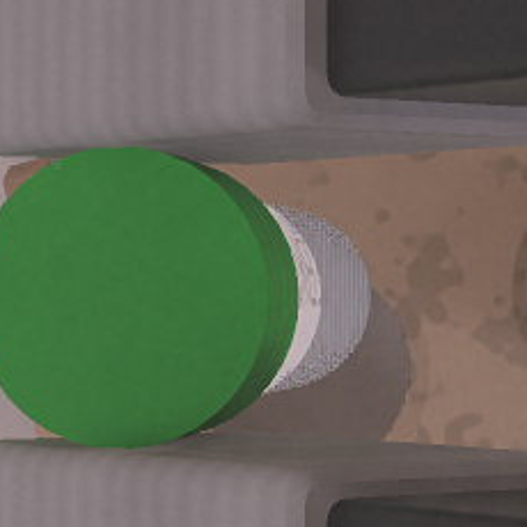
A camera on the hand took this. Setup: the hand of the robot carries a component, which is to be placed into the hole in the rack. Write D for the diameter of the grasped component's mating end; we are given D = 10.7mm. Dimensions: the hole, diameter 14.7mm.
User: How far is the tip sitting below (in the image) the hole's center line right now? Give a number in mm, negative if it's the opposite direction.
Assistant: -7
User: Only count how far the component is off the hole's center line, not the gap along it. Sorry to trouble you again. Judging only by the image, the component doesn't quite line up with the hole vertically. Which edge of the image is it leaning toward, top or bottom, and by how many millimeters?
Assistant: Top, 7 mm
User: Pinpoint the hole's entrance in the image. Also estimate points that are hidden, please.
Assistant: x=303, y=372
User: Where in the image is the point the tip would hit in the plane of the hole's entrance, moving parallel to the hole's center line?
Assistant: x=260, y=267
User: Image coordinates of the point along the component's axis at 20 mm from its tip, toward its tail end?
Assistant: x=227, y=297
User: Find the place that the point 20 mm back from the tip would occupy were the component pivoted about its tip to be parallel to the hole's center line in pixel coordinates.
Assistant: x=312, y=336
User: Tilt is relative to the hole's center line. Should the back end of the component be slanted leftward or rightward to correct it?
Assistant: It should be slanted rightward.
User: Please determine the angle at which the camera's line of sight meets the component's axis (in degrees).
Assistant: 8°
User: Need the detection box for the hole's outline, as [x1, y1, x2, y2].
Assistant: [196, 264, 411, 478]
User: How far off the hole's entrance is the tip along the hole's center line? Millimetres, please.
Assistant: Can't tell exactly when looking along the axis: roughly 15 to 34 mm. A side view would settle it.
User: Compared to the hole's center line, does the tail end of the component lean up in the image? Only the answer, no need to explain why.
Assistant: Yes
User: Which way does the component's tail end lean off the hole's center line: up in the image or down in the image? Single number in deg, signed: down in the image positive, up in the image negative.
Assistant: -6
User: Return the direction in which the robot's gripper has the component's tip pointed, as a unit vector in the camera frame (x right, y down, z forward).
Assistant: [0.18, 0.00, 0.98]
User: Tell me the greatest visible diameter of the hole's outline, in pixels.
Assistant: 217 px
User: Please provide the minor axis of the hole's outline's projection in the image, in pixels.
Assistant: 213 px
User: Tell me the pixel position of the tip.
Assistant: x=283, y=297
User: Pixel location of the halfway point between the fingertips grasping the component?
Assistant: x=115, y=297
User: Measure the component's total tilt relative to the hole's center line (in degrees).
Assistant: 14°
